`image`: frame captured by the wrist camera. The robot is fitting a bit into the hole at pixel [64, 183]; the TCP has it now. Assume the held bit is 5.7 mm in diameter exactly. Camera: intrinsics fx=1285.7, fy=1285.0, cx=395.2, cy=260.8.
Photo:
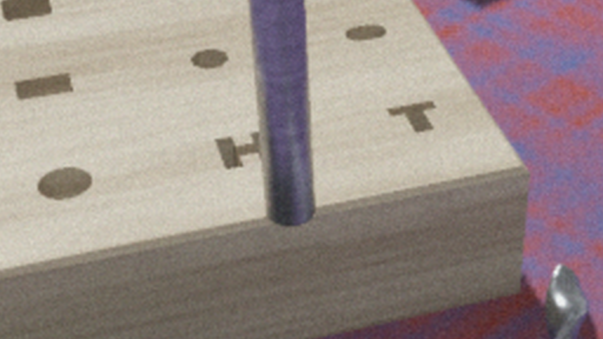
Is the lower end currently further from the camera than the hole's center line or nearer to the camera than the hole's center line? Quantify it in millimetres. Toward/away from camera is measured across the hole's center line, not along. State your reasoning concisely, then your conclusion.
Lower end at (290, 214), hole at (64, 183)
Gap along the axis ≈ 1.7 mm
Pushed straight in, it lands at (291, 226)
Its miss has a component of 71.9 px nearer to the camera
Scale that way ≈ 5.24 px/mm
Offset = 71.9 / 5.24 = 13.7 mm
Answer: nearer, 13.7 mm
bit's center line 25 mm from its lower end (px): (277, 18)
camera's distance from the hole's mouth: 15.8 cm
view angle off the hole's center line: 54°
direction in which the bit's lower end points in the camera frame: [0.00, 0.77, 0.64]
